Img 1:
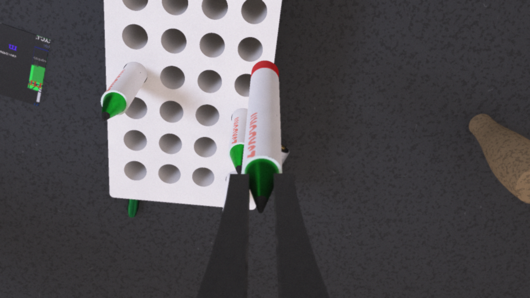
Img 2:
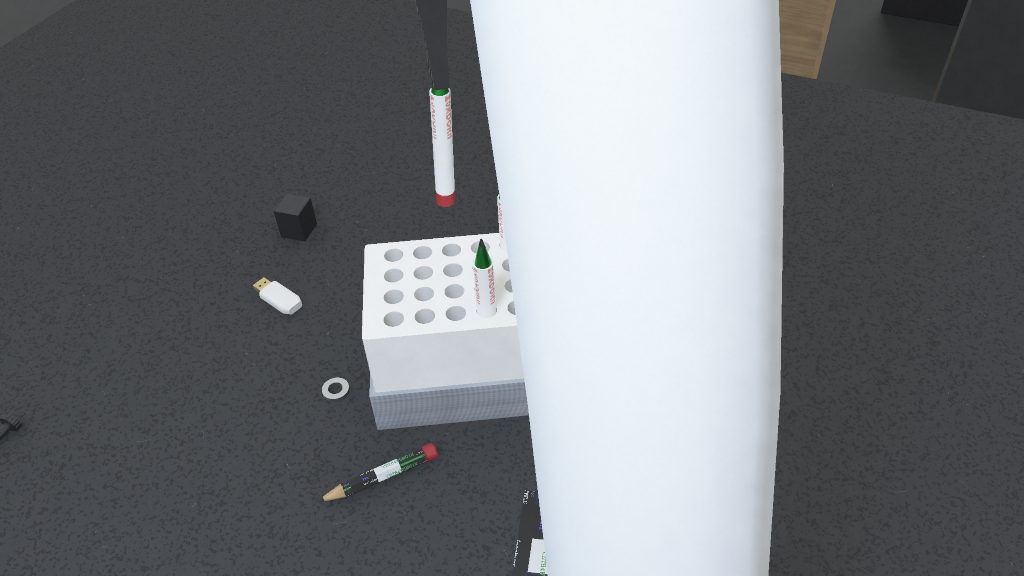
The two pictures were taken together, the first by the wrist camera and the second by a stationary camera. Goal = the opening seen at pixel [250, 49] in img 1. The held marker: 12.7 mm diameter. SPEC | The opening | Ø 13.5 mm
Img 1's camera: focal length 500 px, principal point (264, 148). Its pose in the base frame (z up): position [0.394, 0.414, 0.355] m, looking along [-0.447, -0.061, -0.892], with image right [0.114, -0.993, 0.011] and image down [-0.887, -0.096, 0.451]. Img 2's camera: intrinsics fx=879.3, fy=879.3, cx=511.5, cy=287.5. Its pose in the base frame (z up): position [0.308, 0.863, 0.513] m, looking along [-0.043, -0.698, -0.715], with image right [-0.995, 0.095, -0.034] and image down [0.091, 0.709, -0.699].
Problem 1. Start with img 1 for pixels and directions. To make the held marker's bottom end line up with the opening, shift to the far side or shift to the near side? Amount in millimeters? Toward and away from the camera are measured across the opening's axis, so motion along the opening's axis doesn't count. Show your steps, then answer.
Img 1: leading end at (265, 72), opening at (250, 49)
Img 2: leading end at (445, 201), opening at (451, 249)
Let g be the gap along the axis, d the offset away from img 1's camera, and s the offset to the right in img 1
s ≈ 7.4 mm
In img 1 it looks 10.1 mm out along the axis: 0.27 g + 0.96 d - 0.05 s = 10.1
In img 2 it looks 32.7 mm out along the axis: 0.73 g + 0.05 d + 0.68 s = 32.7
Solving: g = 37.9 mm, d = 0.3 mm
Answer: Near side, 0.3 mm
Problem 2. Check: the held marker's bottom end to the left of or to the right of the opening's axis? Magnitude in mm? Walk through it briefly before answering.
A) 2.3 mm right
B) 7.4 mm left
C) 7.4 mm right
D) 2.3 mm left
Leading end at (265, 72), opening at (250, 49)
Gap along the axis ≈ 37.7 mm
Pushed straight in, it lands at (264, 50)
Its miss has a component of 14.0 px right
Scale that way ≈ 1.88 px/mm
Offset = 14.0 / 1.88 = 7.4 mm
Answer: C
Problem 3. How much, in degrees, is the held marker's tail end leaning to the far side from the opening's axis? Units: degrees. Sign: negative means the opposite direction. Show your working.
If it were straight, the held marker would be seen about 18° from end-on
It's seen about 21° from end-on
Its tail end leans 21 - 18 = 3° to the far side, so its leading end points to the near side
Answer: 3
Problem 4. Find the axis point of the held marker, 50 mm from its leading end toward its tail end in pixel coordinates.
(263, 119)
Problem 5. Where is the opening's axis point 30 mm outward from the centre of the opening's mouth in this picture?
(249, 66)
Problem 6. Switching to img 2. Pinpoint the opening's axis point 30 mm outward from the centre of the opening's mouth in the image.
(447, 217)
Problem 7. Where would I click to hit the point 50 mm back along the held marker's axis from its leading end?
(442, 141)
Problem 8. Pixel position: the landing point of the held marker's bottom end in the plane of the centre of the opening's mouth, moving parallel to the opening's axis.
(450, 242)
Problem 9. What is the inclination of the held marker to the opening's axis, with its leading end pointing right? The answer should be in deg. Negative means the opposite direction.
-3
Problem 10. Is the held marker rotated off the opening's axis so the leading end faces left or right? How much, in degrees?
Left, 3°
